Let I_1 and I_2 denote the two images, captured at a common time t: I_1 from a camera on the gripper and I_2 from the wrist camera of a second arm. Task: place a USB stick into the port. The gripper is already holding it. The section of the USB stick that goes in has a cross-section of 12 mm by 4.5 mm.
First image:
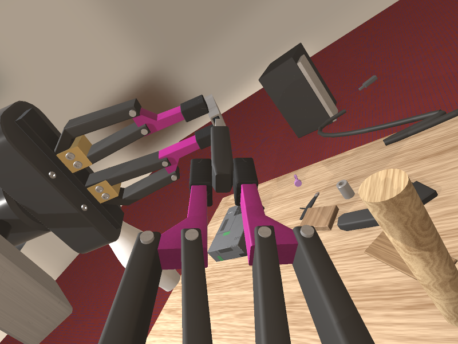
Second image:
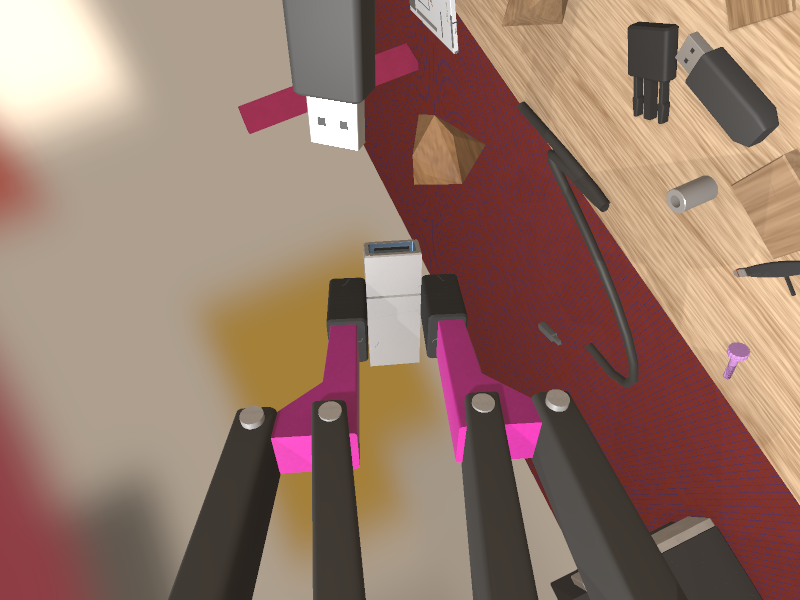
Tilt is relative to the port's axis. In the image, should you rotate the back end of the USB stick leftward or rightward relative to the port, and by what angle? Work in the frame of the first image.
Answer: Rightward, 8°
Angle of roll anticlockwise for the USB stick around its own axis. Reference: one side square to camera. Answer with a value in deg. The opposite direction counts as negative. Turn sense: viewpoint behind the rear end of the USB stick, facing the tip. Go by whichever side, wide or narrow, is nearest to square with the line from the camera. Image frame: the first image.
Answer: -4
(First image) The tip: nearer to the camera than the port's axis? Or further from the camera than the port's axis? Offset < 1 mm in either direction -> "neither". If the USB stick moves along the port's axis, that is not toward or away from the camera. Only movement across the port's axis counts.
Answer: Nearer
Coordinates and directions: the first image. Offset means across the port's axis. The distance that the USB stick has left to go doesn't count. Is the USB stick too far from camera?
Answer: No
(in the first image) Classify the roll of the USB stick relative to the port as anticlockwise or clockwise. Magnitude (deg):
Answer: Clockwise, 24 degrees
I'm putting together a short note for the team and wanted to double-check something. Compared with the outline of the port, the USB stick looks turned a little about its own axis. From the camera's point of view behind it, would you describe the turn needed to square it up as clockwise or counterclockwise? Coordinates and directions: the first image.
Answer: Counterclockwise
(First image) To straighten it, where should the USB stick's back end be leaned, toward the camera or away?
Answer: It should be leaned toward the camera.
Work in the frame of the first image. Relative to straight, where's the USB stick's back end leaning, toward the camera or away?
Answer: It's leaning away from the camera.
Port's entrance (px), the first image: [218, 124]
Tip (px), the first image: [218, 127]
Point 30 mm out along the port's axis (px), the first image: [226, 144]
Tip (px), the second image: [338, 142]
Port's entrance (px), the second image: [391, 247]
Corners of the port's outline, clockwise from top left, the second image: [367, 244], [413, 241], [416, 251], [369, 254]
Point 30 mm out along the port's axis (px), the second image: [390, 136]
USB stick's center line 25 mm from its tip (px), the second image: [330, 24]
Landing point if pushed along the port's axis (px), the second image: [346, 249]
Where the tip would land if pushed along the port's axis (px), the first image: [212, 109]
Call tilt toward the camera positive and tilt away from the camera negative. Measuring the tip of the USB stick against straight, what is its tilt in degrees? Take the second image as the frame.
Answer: -8°
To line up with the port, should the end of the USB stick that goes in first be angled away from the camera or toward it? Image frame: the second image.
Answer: toward
